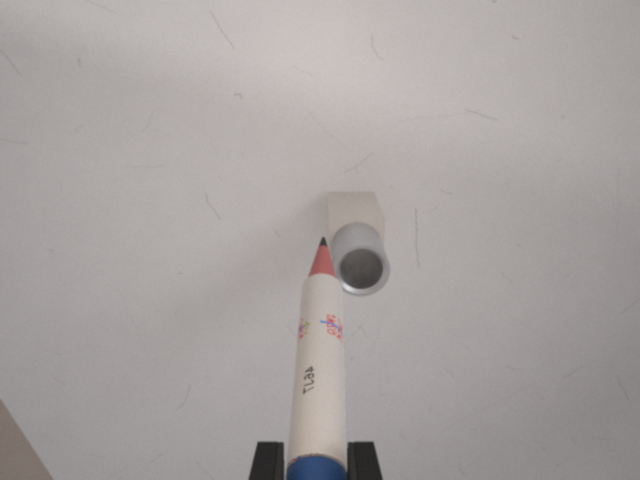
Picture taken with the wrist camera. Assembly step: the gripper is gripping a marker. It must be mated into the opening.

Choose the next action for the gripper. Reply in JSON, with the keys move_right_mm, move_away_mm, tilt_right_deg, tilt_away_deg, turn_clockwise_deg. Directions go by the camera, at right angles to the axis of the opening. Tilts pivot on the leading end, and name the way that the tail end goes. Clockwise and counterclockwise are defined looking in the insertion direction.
{"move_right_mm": 16.0, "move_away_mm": 23.7, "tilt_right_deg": 3, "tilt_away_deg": -11, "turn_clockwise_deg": 0}
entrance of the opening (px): [361, 271]
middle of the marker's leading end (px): [323, 238]
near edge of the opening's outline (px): [359, 251]
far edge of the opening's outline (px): [363, 290]
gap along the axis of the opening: 8.6 mm
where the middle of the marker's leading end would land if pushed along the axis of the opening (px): [323, 231]
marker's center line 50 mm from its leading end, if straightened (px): [325, 290]
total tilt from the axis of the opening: 12°
